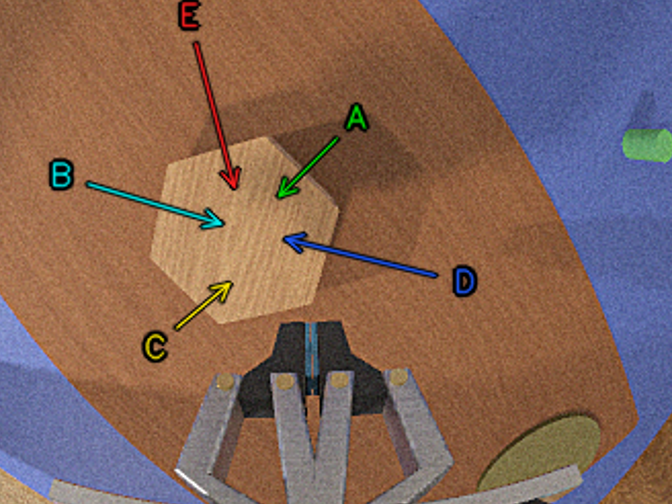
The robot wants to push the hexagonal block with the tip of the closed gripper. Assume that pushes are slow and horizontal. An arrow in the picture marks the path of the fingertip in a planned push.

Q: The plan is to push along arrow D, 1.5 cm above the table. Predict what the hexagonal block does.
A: It slides along with almost no turn.
